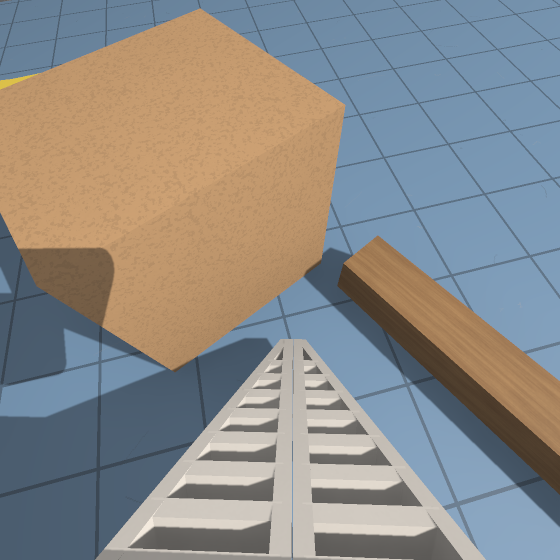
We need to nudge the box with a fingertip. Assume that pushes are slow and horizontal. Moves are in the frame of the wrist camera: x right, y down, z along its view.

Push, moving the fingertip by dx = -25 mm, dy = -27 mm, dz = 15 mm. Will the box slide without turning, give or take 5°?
Yes
